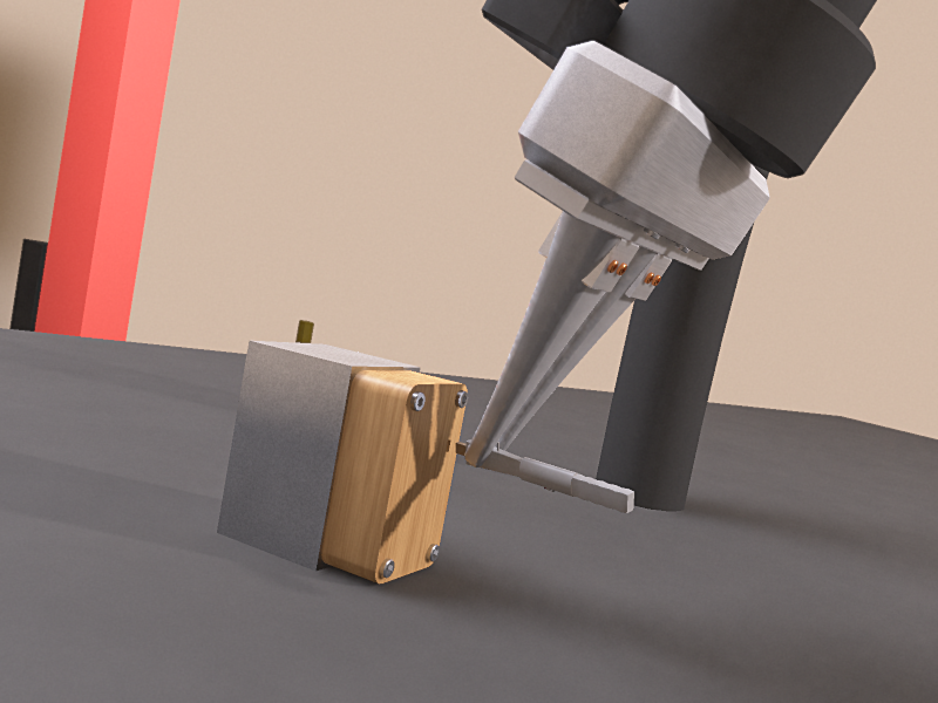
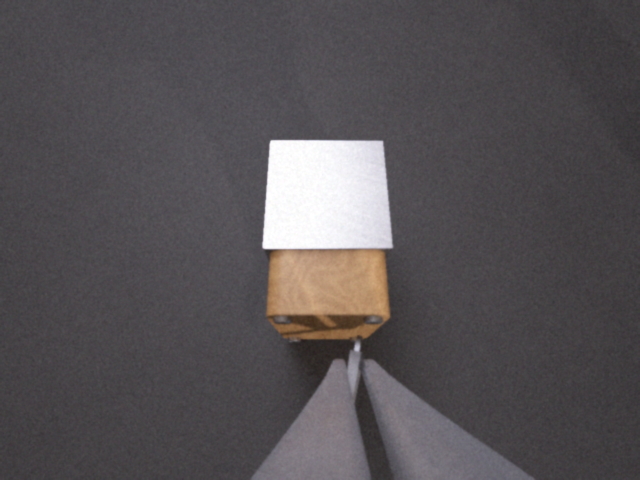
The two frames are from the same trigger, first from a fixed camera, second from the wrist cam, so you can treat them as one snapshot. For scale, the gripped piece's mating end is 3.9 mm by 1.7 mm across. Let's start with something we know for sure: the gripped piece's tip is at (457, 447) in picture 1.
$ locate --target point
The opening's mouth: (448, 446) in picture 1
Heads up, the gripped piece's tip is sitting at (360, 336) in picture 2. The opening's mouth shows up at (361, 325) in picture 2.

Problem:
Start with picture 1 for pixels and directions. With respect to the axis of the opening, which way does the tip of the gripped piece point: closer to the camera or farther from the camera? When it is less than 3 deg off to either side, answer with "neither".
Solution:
farther
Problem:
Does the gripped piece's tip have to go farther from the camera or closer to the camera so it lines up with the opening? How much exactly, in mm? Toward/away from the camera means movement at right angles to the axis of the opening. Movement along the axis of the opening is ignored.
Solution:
farther, 1 mm
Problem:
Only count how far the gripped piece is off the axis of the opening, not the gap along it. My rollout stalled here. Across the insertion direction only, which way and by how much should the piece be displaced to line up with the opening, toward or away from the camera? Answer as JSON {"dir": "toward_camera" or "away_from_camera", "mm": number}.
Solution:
{"dir": "away_from_camera", "mm": 1}
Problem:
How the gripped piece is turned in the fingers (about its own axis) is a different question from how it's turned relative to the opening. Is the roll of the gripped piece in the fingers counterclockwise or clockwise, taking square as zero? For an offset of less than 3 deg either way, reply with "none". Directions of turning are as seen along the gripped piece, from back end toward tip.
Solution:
counterclockwise
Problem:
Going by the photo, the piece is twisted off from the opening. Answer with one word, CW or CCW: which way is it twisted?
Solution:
CCW
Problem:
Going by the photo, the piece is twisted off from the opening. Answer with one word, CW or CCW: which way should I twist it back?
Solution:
CW
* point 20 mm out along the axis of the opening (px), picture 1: (498, 460)
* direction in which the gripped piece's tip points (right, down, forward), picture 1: [-0.74, -0.17, 0.65]
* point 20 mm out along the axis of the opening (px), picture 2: (364, 382)
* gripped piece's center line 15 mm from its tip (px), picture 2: (352, 378)
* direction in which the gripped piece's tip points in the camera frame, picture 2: [0.22, -0.89, 0.40]
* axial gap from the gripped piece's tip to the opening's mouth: 4 mm
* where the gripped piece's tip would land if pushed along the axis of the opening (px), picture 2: (359, 325)
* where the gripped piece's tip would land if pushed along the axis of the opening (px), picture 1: (447, 444)
